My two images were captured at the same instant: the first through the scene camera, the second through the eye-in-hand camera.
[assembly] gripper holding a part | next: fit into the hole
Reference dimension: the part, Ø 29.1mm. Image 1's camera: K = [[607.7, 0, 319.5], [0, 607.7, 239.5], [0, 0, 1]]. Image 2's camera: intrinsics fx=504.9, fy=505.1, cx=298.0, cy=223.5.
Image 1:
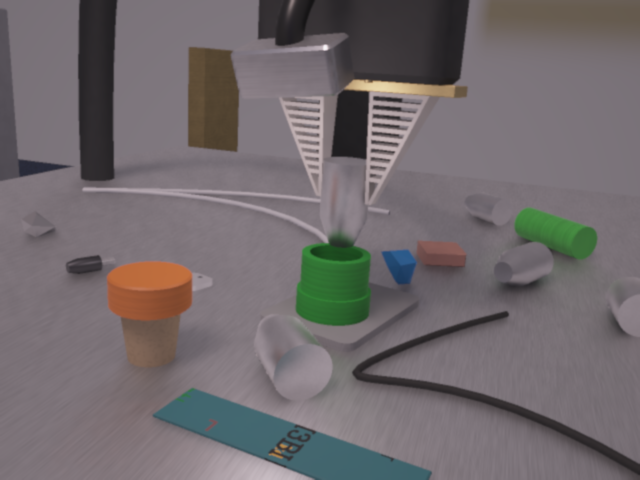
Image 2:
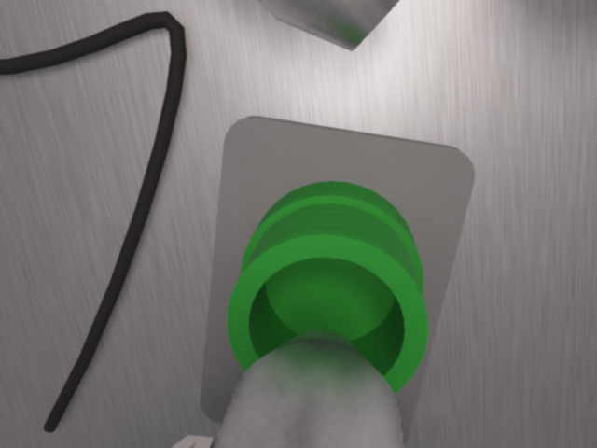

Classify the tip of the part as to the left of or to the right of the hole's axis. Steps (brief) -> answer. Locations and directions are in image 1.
Tip at [341, 244], hole at [336, 252]
Gap along the axis ≈ 4.6 mm
Pushed straight in, it lands at [340, 251]
Its miss has a component of 4.0 px right
Scale that way ≈ 1.63 px/mm
Offset = 4.0 / 1.63 = 2.5 mm
Answer: right

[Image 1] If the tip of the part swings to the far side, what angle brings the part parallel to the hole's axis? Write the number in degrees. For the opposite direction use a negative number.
-1

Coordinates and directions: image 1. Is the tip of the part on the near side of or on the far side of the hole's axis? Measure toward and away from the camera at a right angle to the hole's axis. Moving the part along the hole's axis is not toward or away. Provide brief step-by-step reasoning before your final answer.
Image 1: tip at [341, 244], hole at [336, 252]
Image 2: tip at [321, 362], hole at [325, 330]
Let g be the gap along the axis, d the offset away from image 1's camera, and s the offset to the right in image 1
s ≈ 2.4 mm
In image 1 it looks 5.6 mm out along the axis: 0.96 g + 0.29 d = 5.6
In image 2 it looks 6.6 mm out along the axis: 0.5 g + 0.77 d + 0.39 s = 6.6
Solving: g = 4.5 mm, d = 4.4 mm
Answer: far side
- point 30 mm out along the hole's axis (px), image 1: [340, 204]
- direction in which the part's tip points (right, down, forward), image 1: [-0.07, 0.96, 0.29]
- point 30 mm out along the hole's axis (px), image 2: [315, 428]
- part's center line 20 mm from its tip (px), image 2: [312, 429]
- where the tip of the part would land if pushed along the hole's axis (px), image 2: [322, 350]

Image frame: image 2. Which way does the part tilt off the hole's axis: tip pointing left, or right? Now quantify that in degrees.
0 deg

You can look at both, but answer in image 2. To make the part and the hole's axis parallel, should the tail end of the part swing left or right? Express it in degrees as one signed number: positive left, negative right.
0
